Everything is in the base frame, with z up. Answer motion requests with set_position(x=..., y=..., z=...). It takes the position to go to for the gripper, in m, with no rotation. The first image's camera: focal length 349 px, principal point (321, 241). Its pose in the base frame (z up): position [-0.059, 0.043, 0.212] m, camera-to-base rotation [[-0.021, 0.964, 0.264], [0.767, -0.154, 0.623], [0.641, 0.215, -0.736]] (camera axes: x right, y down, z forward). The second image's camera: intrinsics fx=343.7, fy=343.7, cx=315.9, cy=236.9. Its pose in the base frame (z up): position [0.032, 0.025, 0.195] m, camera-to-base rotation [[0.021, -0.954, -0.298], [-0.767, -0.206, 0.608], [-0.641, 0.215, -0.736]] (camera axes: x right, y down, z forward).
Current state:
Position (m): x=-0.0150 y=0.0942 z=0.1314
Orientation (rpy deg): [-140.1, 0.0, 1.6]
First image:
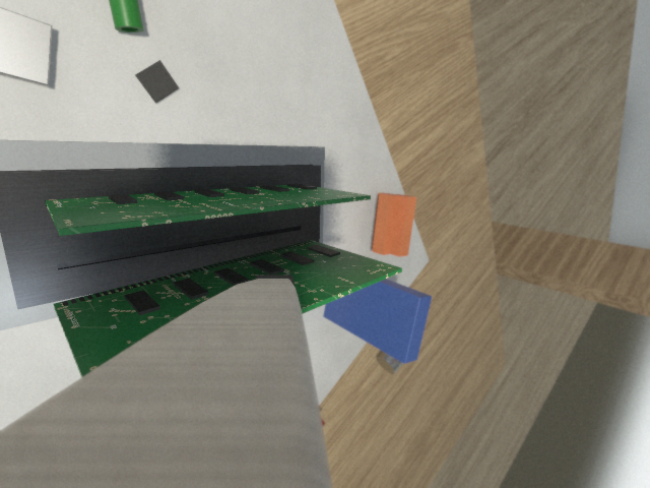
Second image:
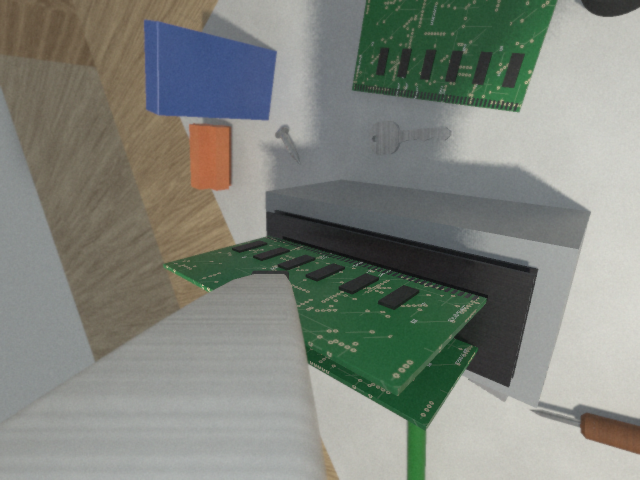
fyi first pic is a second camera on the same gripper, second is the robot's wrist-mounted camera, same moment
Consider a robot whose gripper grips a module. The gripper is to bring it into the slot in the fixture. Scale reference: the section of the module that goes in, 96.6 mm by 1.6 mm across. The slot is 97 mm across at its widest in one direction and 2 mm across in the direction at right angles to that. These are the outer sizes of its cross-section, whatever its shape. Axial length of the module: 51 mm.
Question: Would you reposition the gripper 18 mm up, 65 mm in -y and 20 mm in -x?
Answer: set_position(x=-0.0350, y=0.0292, z=0.1494)
